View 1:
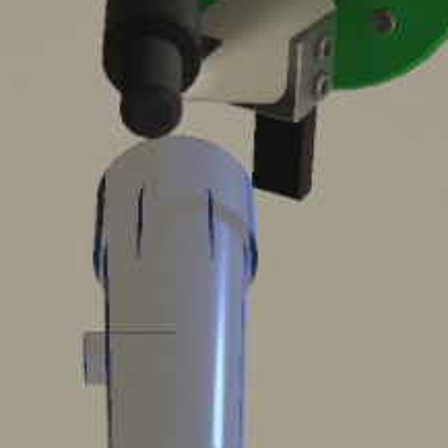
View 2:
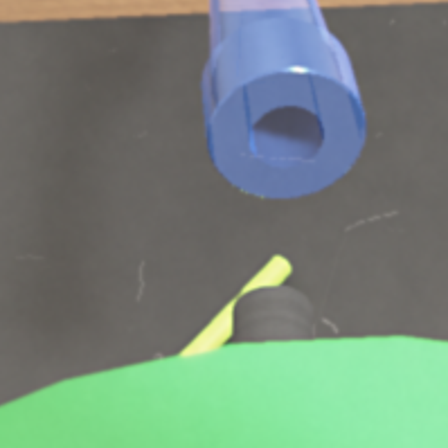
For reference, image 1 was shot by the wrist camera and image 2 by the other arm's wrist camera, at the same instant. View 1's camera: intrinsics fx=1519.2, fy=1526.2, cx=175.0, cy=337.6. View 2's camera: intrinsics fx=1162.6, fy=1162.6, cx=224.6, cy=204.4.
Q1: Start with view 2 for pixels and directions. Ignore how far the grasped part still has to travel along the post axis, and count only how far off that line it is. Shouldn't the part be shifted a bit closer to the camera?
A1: No

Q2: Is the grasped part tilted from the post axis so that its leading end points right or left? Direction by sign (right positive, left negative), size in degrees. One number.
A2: 5.0
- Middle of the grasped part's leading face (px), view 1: (175, 200)
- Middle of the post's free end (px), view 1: (151, 115)
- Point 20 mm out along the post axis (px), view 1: (150, 183)
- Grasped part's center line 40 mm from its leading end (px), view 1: (175, 408)
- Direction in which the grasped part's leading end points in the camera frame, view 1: [0.00, -0.65, 0.76]
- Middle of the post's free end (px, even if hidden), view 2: (272, 305)
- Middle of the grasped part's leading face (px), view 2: (286, 137)
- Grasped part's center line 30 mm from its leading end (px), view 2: (264, 22)
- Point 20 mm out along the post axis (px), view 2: (269, 196)
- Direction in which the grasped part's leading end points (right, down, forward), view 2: [0.07, 0.63, -0.78]
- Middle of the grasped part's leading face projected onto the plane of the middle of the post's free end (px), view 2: (292, 284)
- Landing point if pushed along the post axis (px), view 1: (174, 102)

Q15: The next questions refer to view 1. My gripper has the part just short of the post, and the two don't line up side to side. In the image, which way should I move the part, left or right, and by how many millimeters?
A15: Left, 3 mm

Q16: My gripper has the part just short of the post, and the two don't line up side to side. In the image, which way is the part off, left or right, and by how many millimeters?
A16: Right, 3 mm
